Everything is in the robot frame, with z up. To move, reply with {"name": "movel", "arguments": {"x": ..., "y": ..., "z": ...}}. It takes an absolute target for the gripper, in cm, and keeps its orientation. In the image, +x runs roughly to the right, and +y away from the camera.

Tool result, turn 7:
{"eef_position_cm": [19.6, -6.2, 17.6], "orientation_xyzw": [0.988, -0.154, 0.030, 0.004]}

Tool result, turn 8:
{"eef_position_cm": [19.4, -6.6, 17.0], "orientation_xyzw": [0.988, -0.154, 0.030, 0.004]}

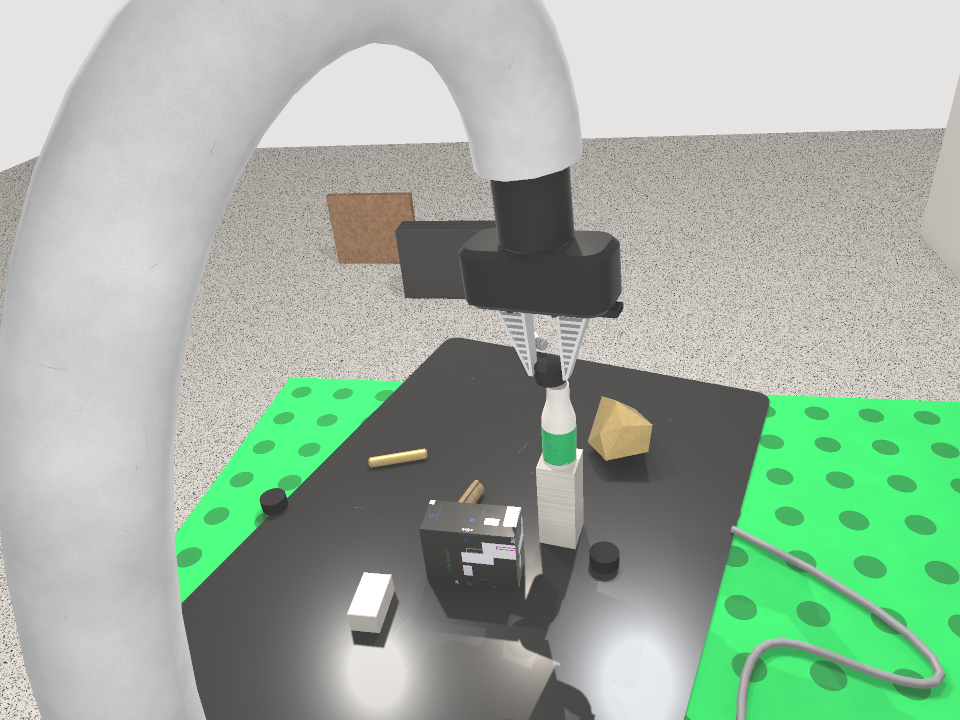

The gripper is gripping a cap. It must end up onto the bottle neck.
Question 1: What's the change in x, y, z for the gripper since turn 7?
[-0.2, -0.4, -0.6]

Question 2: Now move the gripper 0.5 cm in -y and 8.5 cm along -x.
{"name": "movel", "arguments": {"x": 10.9, "y": -7.1, "z": 17.0}}
